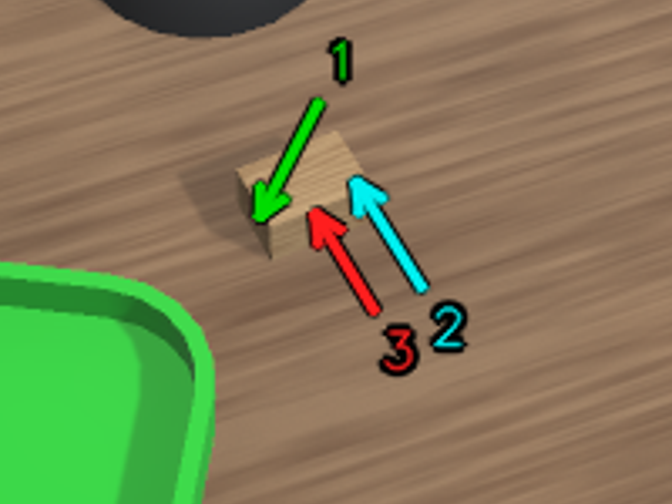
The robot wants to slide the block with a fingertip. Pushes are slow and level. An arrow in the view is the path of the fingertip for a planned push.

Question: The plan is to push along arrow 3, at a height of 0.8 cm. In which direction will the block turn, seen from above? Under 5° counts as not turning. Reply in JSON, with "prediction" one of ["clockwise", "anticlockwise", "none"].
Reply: {"prediction": "none"}
